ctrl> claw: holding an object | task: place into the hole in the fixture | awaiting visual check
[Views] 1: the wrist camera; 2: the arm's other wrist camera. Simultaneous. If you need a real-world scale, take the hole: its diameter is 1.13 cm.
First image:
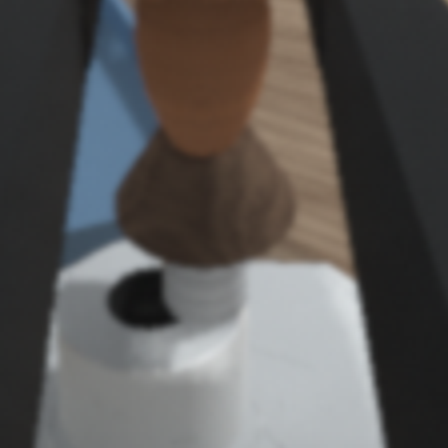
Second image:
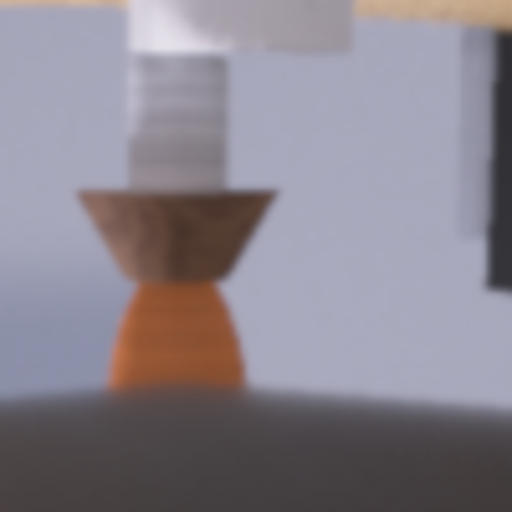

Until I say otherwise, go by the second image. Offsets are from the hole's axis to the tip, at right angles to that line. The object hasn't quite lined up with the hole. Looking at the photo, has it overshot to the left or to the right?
It has overshot to the left.

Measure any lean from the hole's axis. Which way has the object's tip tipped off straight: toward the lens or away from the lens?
Away from the lens, by 5°.

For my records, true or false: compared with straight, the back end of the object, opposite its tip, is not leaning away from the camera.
True

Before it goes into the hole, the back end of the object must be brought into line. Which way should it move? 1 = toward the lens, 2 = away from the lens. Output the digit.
2
